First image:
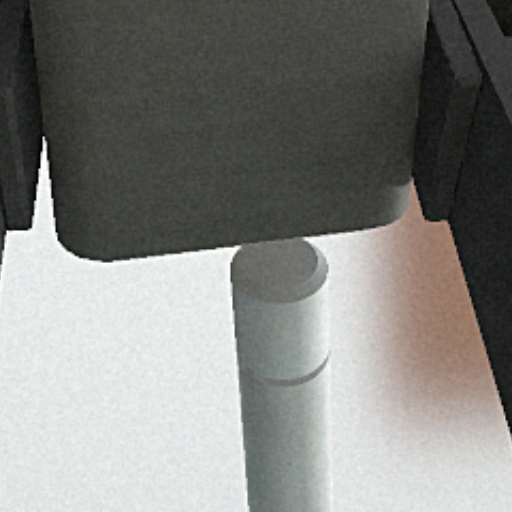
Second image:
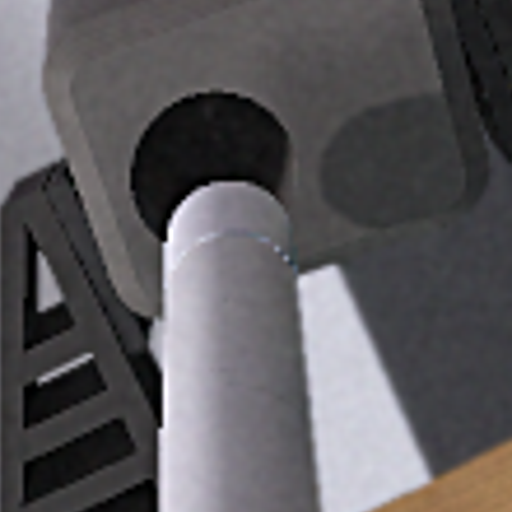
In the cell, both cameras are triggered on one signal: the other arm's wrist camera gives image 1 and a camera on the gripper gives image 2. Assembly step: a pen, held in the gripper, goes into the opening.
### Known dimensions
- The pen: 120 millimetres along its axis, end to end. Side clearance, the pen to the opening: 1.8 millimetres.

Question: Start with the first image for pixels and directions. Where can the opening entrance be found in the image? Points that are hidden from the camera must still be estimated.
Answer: (275, 178)

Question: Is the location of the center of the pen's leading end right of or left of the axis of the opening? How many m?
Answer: Right, 0.001 m

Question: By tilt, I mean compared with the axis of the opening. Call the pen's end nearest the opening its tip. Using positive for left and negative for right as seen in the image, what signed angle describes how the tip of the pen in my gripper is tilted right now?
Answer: 3.1°

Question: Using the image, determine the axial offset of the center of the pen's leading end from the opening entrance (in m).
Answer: 0.008 m

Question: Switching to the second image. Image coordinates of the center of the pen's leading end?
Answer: (229, 239)

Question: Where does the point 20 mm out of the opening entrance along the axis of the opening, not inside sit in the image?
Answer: (226, 261)

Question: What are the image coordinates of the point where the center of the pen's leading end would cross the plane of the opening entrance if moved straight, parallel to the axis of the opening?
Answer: (224, 205)

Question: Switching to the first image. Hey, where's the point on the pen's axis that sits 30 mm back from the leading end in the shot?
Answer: (288, 465)

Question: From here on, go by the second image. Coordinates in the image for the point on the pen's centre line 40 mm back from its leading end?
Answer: (239, 478)

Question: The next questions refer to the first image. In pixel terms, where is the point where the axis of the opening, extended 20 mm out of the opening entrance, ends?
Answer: (272, 327)

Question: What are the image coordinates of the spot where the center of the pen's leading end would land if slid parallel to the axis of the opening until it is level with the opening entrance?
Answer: (280, 194)

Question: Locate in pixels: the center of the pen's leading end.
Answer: (278, 259)

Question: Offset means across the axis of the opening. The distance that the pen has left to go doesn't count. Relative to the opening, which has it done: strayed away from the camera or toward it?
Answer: toward

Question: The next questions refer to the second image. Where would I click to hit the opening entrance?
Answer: (214, 177)
